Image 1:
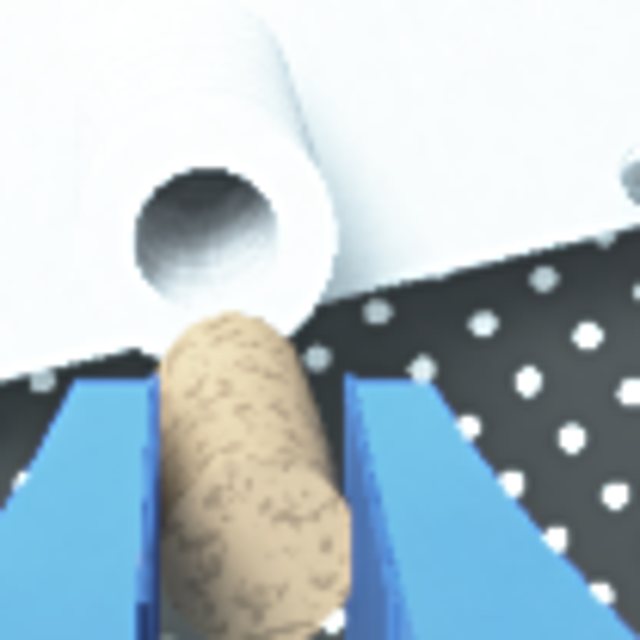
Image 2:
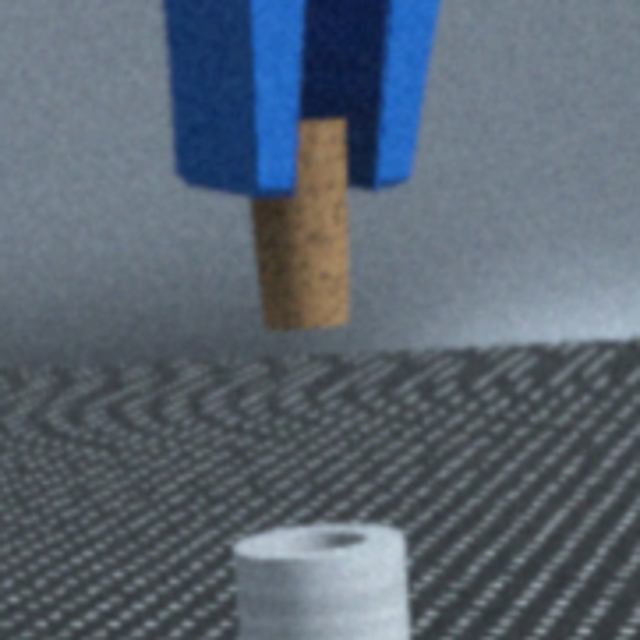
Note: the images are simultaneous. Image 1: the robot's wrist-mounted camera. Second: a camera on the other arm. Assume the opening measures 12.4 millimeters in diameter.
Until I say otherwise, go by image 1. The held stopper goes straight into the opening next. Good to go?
Yes. It's lined up and straight, so push it straight in.
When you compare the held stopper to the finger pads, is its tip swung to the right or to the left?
Left
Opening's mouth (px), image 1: [206, 239]
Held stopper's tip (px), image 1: [229, 381]
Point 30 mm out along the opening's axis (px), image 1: [231, 400]
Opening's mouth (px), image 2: [317, 541]
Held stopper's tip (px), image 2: [306, 324]
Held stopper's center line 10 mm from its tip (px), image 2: [301, 243]
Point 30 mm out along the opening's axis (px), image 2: [303, 305]
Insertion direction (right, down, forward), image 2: [0.10, 0.96, 0.26]
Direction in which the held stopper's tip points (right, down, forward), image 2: [0.11, 0.96, 0.27]
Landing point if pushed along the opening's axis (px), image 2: [319, 541]
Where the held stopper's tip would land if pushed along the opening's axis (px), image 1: [206, 235]
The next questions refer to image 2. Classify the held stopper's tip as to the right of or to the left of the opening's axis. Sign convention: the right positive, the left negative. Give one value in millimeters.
+0.2
